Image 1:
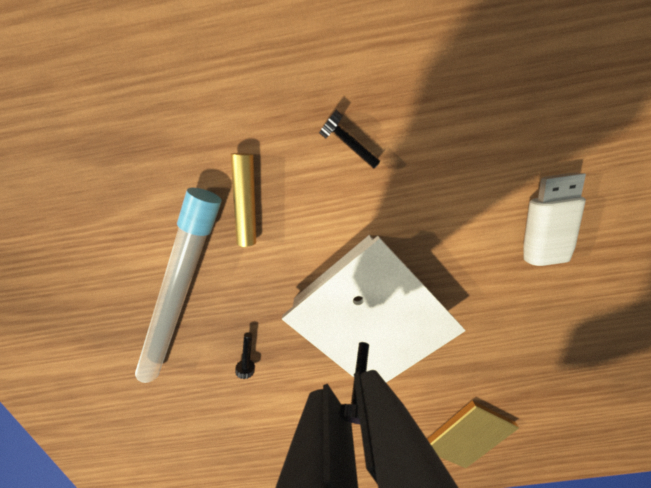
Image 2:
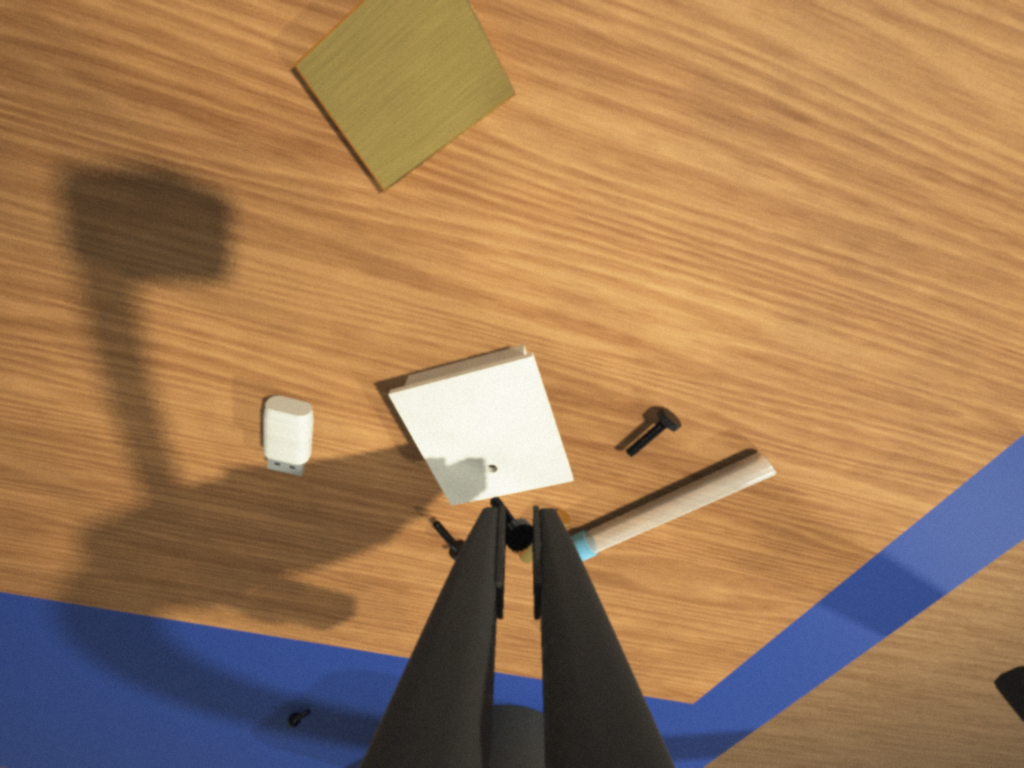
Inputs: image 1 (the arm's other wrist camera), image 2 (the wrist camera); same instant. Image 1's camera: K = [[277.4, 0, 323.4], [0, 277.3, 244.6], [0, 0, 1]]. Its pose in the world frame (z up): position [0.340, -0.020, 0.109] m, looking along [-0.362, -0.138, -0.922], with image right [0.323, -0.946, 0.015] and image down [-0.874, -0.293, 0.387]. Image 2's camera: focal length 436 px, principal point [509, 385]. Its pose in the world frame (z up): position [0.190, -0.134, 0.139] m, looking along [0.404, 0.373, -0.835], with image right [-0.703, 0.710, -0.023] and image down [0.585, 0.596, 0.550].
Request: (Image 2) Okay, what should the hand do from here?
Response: Swing the held screw's back end 22° left and 20° away from the camera, pivoting on its tip. Move the held screw 1.9 mm left and 3.9 mm away from the camera. Then guide it straight in.
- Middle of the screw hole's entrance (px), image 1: [358, 300]
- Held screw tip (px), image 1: [364, 343]
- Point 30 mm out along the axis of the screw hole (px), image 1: [370, 356]
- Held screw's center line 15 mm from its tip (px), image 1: [358, 390]
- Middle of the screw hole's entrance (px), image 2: [491, 468]
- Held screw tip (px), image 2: [494, 501]
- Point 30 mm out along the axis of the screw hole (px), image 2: [486, 532]
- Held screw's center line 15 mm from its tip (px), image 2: [510, 523]
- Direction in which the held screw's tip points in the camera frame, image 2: [-0.37, -0.24, 0.90]
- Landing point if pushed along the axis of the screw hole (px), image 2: [497, 461]
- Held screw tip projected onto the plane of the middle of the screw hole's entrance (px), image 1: [357, 309]
